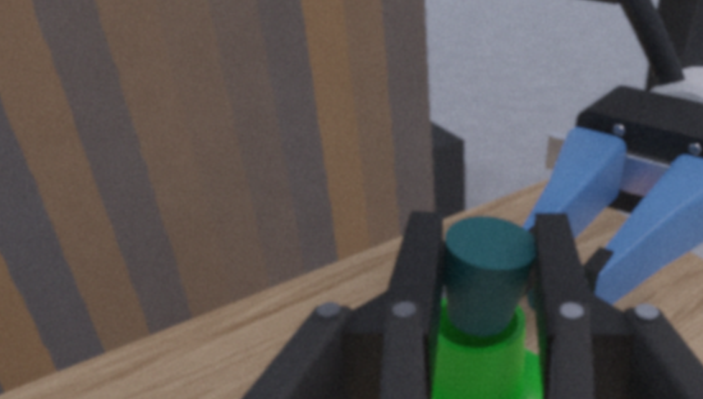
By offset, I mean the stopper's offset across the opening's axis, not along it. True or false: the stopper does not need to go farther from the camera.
False
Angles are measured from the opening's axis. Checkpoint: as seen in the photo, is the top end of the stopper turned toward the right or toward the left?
right
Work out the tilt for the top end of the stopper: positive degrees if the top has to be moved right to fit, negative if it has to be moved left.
-8°
